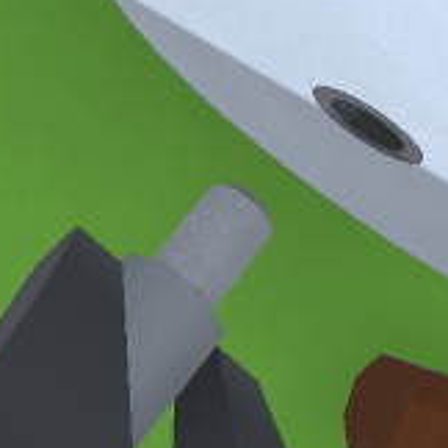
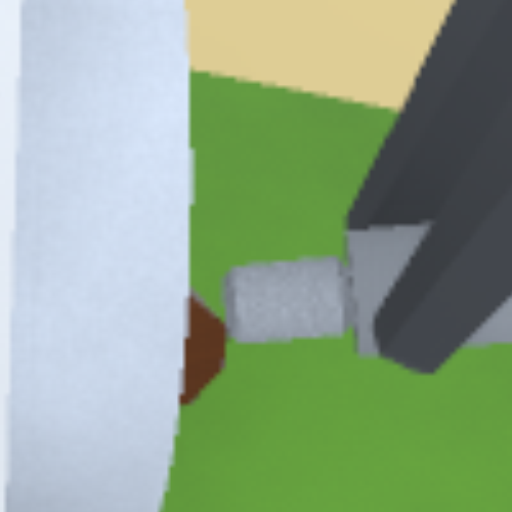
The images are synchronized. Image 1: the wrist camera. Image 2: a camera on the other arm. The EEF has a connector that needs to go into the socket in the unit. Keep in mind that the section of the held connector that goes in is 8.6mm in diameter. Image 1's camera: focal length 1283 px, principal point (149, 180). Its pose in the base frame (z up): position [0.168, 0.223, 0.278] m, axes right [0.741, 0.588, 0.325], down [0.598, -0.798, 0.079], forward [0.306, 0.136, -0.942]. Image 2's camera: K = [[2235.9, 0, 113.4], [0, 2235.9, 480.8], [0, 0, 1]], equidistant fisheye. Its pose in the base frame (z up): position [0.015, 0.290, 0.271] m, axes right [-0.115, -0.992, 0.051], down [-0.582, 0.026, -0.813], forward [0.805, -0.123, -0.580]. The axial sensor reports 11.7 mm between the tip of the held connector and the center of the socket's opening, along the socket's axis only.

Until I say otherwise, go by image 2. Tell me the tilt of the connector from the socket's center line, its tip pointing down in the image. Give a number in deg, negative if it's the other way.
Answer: 5

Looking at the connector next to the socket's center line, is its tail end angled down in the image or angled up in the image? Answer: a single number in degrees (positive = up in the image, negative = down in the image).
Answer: 5

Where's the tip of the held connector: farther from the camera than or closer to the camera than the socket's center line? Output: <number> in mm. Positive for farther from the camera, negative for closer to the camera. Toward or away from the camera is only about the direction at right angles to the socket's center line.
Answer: 6.3

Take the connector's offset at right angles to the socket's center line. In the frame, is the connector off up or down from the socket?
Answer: down

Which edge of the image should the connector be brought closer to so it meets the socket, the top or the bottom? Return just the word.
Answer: top

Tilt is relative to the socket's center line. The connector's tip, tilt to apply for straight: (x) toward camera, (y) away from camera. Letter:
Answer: x

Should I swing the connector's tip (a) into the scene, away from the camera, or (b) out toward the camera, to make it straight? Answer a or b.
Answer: b

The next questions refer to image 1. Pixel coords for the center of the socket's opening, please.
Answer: (367, 125)

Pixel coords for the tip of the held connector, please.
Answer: (247, 202)

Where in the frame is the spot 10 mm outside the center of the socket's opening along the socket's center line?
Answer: (313, 204)

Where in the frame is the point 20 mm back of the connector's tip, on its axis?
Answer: (138, 338)

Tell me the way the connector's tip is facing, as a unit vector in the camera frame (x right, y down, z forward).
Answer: [0.61, -0.72, 0.34]

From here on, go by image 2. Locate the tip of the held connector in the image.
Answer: (224, 306)

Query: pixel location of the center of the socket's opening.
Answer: (125, 197)

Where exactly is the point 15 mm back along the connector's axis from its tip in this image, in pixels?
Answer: (360, 293)

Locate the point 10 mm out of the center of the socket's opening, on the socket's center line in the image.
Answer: (217, 196)

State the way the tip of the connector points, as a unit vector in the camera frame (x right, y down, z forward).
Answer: [-0.99, 0.10, 0.08]

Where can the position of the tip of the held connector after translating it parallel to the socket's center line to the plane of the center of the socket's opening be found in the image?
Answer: (119, 309)

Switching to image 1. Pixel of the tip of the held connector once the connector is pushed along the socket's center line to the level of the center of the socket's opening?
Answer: (306, 117)

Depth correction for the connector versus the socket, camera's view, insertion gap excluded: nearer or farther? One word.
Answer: nearer

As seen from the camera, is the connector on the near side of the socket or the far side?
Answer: far
